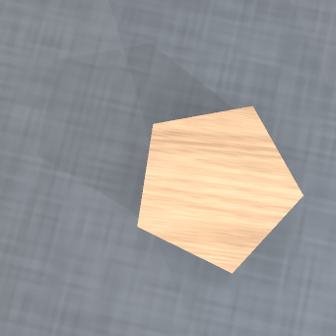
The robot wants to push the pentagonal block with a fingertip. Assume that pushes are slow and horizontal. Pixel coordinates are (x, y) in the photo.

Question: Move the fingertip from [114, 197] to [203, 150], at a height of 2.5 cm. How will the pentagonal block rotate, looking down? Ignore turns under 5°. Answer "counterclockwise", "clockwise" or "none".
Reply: clockwise

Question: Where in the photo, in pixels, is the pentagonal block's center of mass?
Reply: [215, 184]

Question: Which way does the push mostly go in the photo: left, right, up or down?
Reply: right
